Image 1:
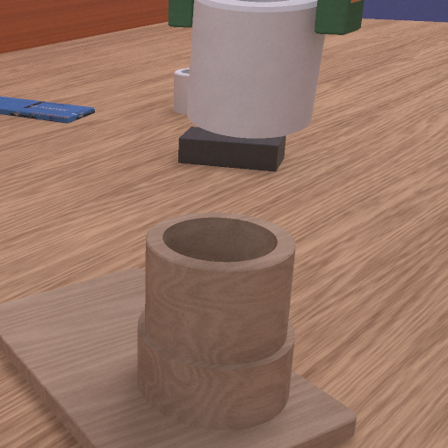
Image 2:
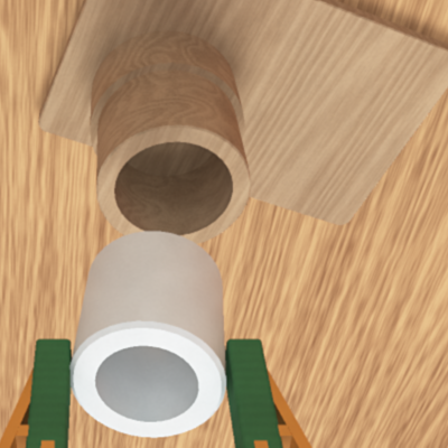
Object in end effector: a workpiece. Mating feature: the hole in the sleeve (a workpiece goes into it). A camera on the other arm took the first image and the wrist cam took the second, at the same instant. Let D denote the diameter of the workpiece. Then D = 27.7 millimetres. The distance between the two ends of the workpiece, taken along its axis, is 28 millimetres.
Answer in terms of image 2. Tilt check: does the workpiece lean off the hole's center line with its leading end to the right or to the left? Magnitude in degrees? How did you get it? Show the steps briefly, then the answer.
Leading end at (154, 286)
20 mm back along its center line: (149, 354)
If it were straight, that would be at (159, 363)
The difference has a component of 9.5 px to the left
At about 5.42 px/mm, that's 9.5 / 5.42 = 1.8 mm
Its back end leans asin(1.8 / 20) = 5° that way, so its leading end points to the right
Answer: Right, 5 deg

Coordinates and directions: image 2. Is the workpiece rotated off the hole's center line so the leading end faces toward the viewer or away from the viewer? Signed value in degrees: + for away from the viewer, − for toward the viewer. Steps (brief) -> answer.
If it were straight, the workpiece would be seen about 44° from end-on
It's seen about 38° from end-on
Its back end leans 44 - 38 = 6° toward the viewer, so its leading end points away from the viewer
Answer: 6
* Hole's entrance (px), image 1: (218, 238)
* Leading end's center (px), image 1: (247, 114)
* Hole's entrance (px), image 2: (173, 191)
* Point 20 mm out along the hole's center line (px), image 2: (179, 246)
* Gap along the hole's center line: 33.2 mm
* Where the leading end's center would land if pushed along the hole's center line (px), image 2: (148, 188)
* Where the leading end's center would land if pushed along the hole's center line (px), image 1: (239, 244)

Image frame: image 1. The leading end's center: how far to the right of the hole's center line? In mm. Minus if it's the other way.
5.1

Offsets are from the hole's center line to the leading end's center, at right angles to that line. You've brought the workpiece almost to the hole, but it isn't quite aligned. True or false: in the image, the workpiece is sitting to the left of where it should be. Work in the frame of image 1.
False
